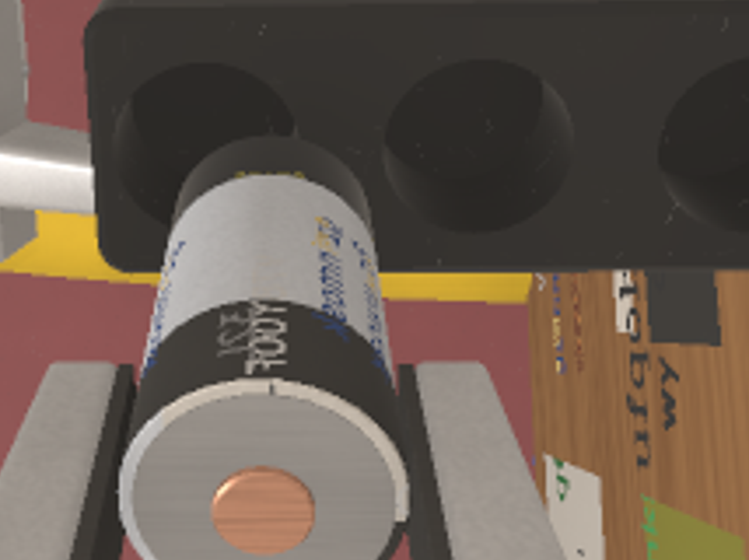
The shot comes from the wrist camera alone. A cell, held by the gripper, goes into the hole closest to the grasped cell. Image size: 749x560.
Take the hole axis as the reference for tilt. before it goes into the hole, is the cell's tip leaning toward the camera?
yes
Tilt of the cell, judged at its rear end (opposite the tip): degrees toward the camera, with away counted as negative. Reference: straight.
-2°
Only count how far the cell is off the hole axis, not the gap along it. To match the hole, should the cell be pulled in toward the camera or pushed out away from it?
Pulled in
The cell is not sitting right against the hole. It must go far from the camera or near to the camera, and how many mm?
Near to the camera, by 4.0 mm.
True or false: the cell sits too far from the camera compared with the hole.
True
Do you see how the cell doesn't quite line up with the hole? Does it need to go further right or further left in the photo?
It needs to go further left.
